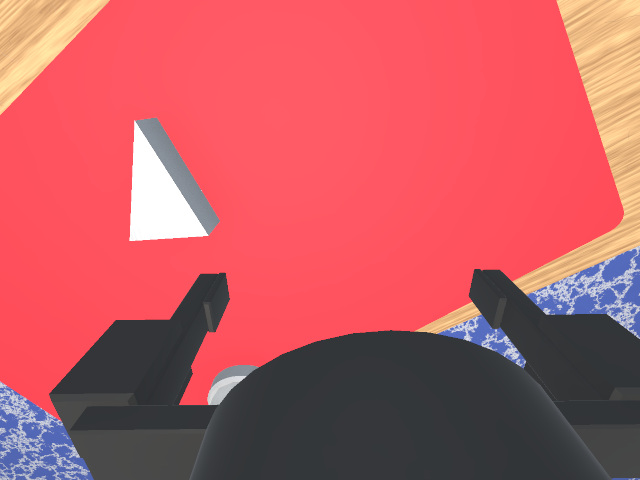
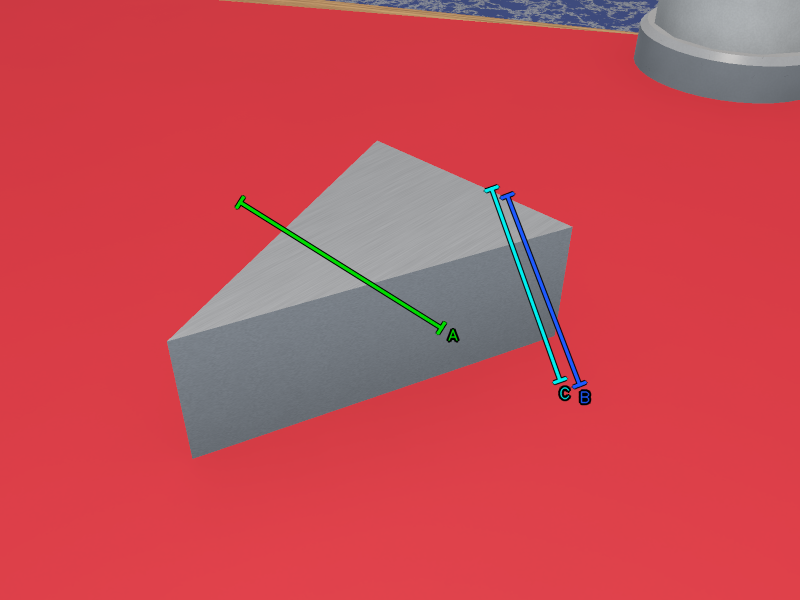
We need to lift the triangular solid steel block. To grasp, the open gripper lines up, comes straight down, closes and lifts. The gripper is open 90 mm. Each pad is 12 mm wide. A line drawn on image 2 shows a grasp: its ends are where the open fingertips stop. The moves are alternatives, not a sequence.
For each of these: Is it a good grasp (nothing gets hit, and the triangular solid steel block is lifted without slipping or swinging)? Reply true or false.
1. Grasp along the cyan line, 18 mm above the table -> false
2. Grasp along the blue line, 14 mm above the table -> false
